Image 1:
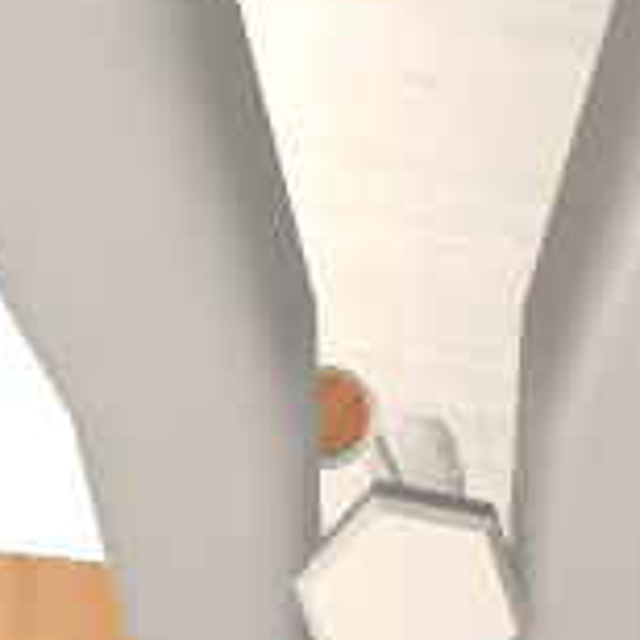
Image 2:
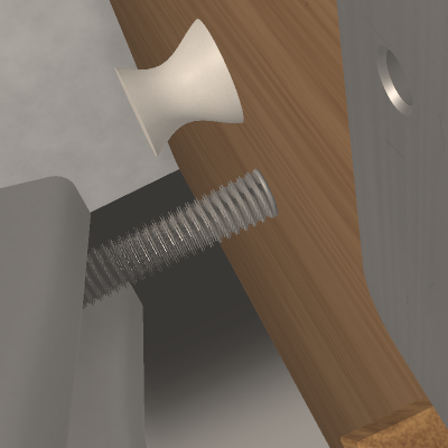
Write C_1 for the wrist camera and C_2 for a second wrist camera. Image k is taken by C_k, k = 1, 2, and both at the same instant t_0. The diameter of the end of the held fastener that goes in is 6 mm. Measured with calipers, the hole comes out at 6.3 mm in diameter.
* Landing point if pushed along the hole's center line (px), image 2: (399, 127)
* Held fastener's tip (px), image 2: (267, 191)
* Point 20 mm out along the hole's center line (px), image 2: (221, 165)
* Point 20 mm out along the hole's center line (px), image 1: (307, 470)
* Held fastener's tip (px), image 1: (416, 459)
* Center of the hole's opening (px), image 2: (394, 81)
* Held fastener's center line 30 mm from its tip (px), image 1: (413, 576)
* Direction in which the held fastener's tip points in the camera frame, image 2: [0.90, -0.43, -0.04]
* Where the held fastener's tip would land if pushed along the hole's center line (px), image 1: (417, 417)
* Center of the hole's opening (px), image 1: (324, 417)
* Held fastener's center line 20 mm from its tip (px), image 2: (106, 269)
